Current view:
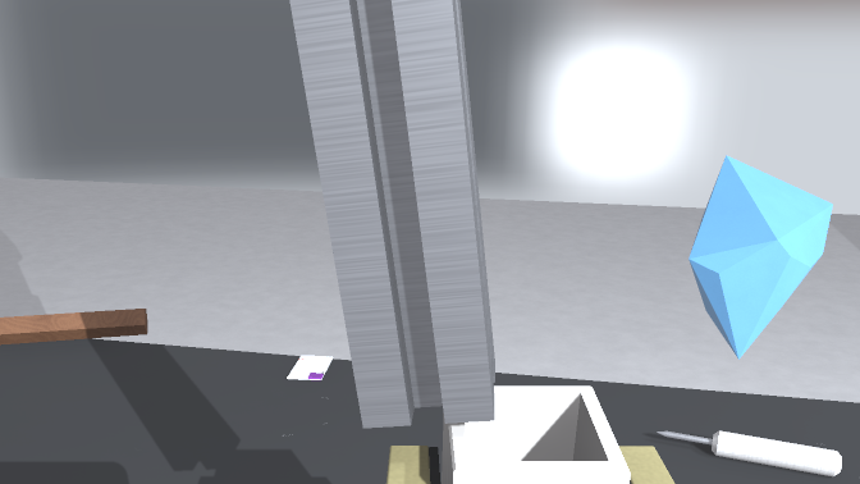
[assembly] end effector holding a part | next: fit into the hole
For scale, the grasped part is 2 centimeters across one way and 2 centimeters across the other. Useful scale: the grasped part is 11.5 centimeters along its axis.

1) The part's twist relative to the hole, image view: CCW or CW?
CW
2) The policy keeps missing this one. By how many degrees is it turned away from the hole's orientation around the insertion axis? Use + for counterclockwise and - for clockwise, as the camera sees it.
-6°
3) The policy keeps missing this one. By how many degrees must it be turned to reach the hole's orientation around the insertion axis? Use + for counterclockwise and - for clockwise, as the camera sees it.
6°
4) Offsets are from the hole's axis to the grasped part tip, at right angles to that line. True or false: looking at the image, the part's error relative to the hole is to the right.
False
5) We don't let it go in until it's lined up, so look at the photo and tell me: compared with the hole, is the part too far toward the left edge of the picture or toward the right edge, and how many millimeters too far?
Toward the left edge, 15.6 mm
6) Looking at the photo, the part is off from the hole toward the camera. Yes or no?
No
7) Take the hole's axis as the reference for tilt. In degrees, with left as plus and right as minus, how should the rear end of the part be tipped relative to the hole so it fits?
-8°
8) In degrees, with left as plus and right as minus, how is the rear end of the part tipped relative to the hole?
+8°
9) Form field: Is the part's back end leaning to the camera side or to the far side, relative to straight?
The back end leans 2° to the far side.
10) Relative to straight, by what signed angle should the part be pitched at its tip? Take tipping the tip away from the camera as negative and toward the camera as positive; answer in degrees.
-2°
